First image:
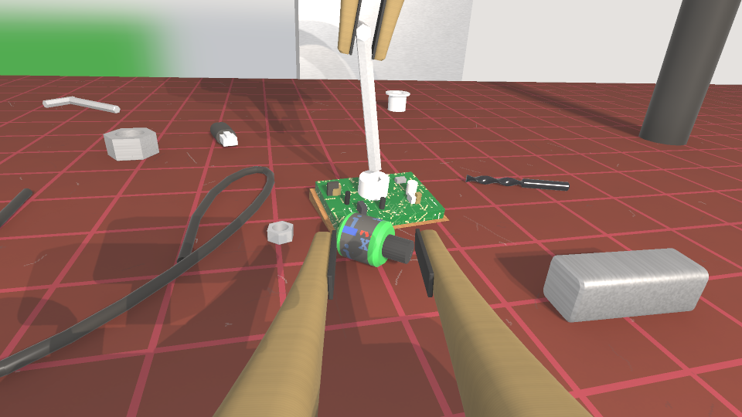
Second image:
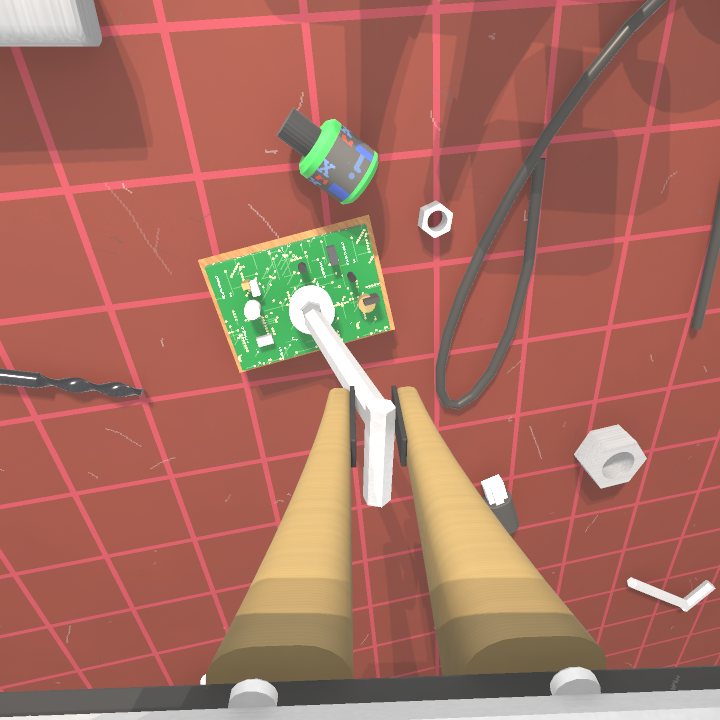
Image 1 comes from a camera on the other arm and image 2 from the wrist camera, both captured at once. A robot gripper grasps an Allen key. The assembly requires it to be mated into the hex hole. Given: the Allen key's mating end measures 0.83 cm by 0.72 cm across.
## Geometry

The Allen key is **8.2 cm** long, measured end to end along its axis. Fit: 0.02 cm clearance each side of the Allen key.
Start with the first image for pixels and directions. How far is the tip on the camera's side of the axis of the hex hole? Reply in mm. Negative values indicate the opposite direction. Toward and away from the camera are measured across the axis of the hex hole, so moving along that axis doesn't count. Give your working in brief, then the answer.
The first image: tip at [375, 169], hex hole at [374, 177]
The second image: tip at [313, 318], hex hole at [312, 313]
Let g be the gap along the axis, d the offset away from the first image's camera, and s the offset to the right in the first image
s ≈ -0.2 mm
In the first image it looks 4.6 mm out along the axis: 0.87 g + 0.49 d = 4.6
In the second image it looks 2.0 mm out along the axis: 0.26 g + 0.91 d - 0.32 s = 2.0
Solving: g = 4.9 mm, d = 0.7 mm
Final answer: -0.7
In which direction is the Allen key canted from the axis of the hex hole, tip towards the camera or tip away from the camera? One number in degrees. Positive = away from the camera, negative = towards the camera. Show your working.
If it were straight, the Allen key would be seen about 62° from end-on
It's seen about 66° from end-on
Its tail end leans 66 - 62 = 4° away from the camera, so its tip points towards the camera
Final answer: -4
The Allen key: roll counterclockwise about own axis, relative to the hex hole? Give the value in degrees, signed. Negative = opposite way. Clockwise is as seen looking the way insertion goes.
-14
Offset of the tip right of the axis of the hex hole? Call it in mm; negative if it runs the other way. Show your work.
Tip at [375, 169], hex hole at [374, 177]
Gap along the axis ≈ 4.9 mm
Pushed straight in, it lands at [374, 176]
Its miss has a component of 0.4 px left
Scale that way ≈ 1.63 px/mm
Offset = 0.4 / 1.63 = 0.2 mm
Final answer: -0.2
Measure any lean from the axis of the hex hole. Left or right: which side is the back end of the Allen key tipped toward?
Left
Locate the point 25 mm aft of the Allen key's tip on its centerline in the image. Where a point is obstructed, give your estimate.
[371, 130]
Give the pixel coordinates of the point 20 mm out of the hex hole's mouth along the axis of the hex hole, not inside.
[378, 147]
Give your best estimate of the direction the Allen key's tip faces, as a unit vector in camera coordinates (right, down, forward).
[0.09, 0.87, 0.49]
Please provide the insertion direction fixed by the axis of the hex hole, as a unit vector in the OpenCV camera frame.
[-0.10, 0.83, 0.55]
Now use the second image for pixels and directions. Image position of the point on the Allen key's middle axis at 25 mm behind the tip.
[329, 342]
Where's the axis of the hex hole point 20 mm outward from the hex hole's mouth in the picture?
[314, 327]
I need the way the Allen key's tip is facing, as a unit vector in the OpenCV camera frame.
[-0.32, -0.42, 0.85]
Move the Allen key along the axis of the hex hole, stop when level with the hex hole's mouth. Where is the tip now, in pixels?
[312, 315]
